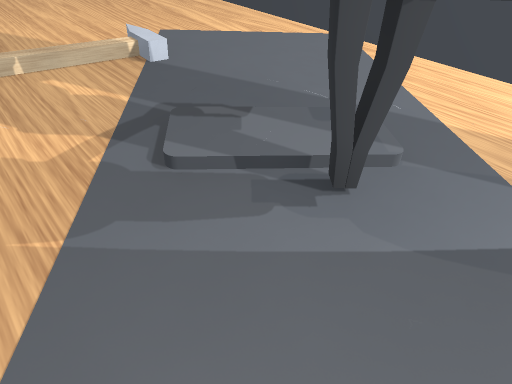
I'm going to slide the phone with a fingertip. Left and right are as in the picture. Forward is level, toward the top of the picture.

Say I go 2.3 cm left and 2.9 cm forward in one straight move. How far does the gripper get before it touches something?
About 1.6 cm
